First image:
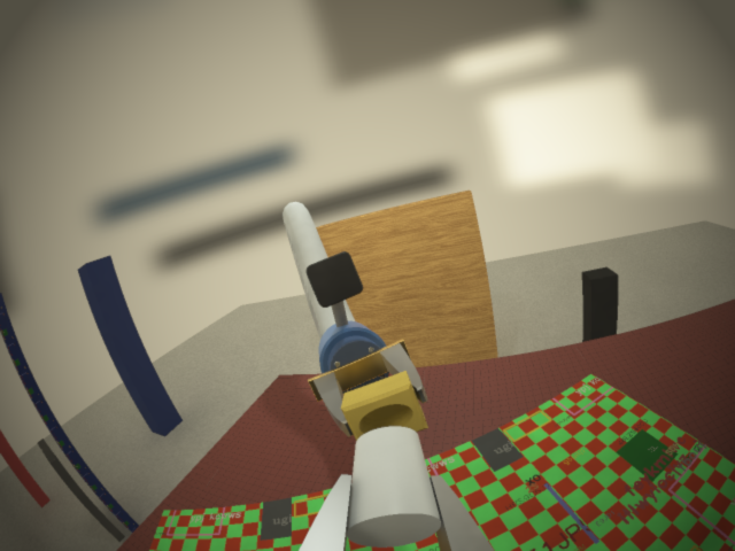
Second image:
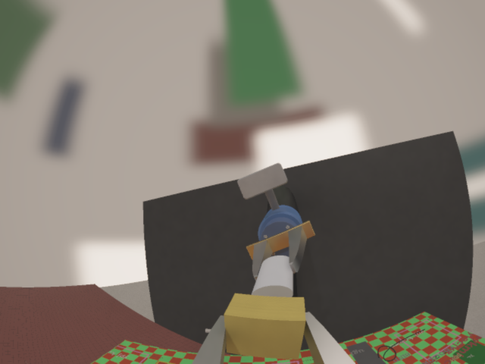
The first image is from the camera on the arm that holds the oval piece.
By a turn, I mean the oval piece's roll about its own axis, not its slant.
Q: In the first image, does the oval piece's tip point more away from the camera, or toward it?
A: away

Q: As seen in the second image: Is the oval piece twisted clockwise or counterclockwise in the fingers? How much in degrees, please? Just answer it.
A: clockwise, 13°

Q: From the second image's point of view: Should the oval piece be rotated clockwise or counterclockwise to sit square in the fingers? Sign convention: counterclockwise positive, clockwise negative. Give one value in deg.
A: 13

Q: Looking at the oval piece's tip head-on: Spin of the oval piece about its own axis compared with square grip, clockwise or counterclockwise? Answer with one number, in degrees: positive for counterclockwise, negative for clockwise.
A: -13
